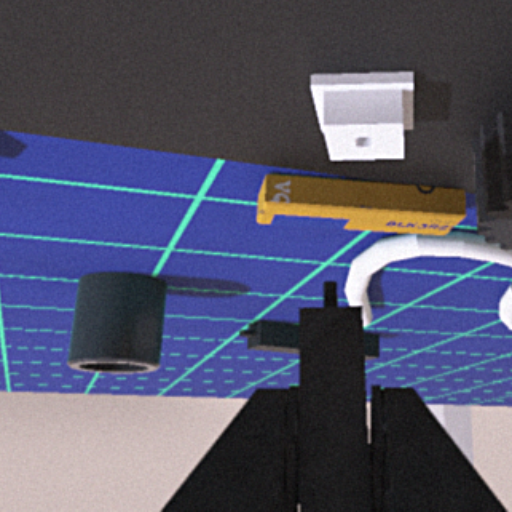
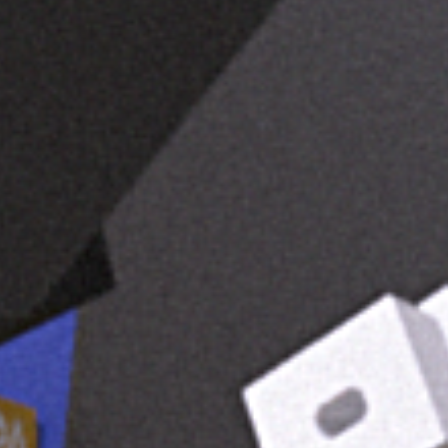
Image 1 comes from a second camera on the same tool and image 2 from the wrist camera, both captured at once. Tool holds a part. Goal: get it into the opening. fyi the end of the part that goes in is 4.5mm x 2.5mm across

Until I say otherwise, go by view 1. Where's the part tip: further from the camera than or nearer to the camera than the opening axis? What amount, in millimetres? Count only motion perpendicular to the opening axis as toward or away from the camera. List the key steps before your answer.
View 1: leading end at (330, 285), opening at (365, 142)
View 2: leading end at (86, 283), opening at (339, 414)
Let g be the gap along the axis, d the offset away from view 1's camera, and s the offset to the right in view 1
s ≈ -6.1 mm
In view 1 it looks 24.6 mm out along the axis: 0.92 g + 0.39 d + 0.01 s = 24.6
In view 2 it looks -2.0 mm across the axis (down is positive): 0.69 d + 0.72 s = -2.0
Solving: g = 25.3 mm, d = 3.5 mm
Answer: 3.5 mm further
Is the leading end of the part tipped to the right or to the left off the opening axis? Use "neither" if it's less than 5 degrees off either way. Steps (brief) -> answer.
Leading end at (330, 285)
30 mm back along its center line: (334, 470)
If it were straight, that would be at (327, 472)
The difference has a component of 7.3 px to the right
At about 6.39 px/mm, that's 7.3 / 6.39 = 1.1 mm
Its rear end leans asin(1.1 / 30) = 2° that way, so its leading end points to the left
Answer: neither
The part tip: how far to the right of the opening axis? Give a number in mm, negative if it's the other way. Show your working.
Leading end at (330, 285), opening at (365, 142)
Gap along the axis ≈ 25.3 mm
Pushed straight in, it lands at (331, 149)
Its miss has a component of 33.3 px to the left
Scale that way ≈ 5.43 px/mm
Offset = 33.3 / 5.43 = 6.1 mm
Answer: -6.1
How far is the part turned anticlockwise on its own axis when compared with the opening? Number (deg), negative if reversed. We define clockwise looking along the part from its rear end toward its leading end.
-5
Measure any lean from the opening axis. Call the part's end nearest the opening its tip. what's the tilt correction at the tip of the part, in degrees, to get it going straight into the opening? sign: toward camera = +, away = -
+7°
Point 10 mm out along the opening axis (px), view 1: (365, 194)
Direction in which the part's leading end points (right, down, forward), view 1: [-0.05, -0.85, 0.52]
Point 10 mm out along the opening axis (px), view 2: (263, 383)
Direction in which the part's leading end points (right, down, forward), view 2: [0.63, 0.31, 0.71]
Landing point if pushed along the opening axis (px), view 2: (290, 368)
